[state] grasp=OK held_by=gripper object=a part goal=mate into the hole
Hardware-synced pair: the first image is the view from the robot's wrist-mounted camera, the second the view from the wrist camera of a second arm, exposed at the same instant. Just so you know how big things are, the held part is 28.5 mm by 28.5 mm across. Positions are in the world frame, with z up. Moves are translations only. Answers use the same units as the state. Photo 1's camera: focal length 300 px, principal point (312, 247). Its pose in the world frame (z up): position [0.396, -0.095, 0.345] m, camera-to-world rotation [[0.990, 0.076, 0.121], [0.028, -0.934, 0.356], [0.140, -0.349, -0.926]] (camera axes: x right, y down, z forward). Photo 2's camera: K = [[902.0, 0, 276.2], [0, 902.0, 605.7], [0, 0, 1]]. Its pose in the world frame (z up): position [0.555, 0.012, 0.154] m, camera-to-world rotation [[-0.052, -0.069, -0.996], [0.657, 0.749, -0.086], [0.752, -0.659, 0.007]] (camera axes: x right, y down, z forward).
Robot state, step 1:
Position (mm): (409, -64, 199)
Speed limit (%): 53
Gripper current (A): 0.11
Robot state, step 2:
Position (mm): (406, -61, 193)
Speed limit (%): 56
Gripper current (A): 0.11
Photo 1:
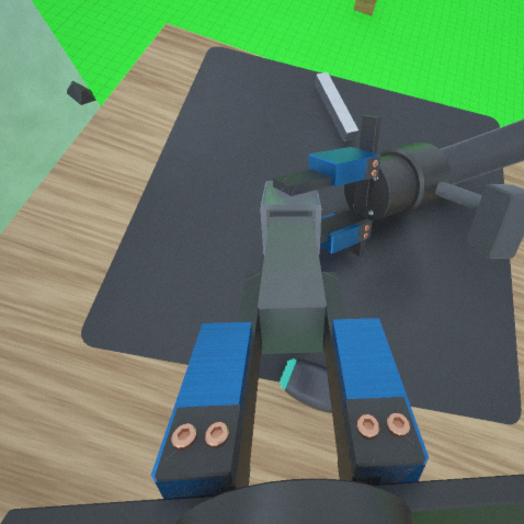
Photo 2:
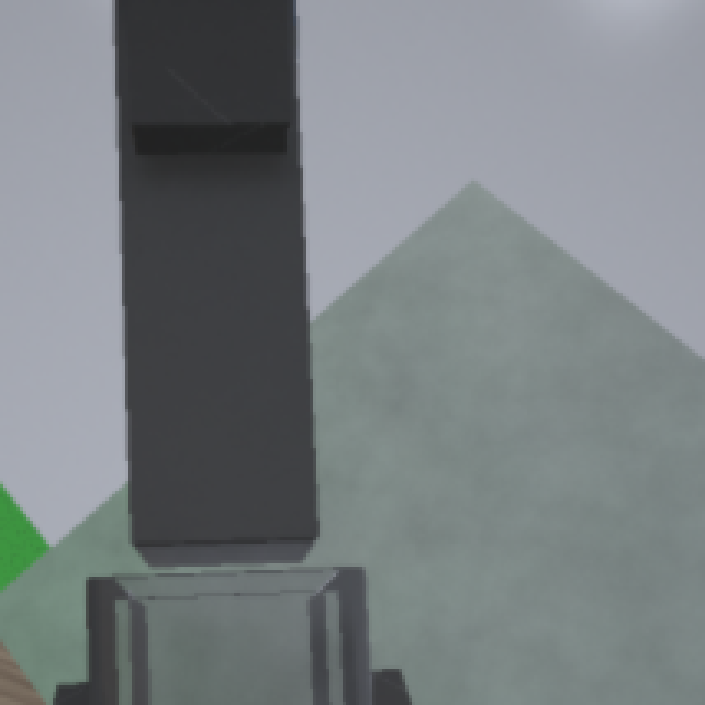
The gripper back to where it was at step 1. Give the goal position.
(409, -64, 199)
